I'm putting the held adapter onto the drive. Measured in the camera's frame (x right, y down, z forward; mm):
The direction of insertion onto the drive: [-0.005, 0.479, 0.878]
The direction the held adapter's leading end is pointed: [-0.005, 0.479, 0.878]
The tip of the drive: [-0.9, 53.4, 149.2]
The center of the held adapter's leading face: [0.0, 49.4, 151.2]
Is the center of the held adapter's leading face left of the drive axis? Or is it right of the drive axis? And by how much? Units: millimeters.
Right, 0.9 mm
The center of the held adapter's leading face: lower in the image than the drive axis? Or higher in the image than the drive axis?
Higher
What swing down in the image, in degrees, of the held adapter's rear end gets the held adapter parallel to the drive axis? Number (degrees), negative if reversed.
0
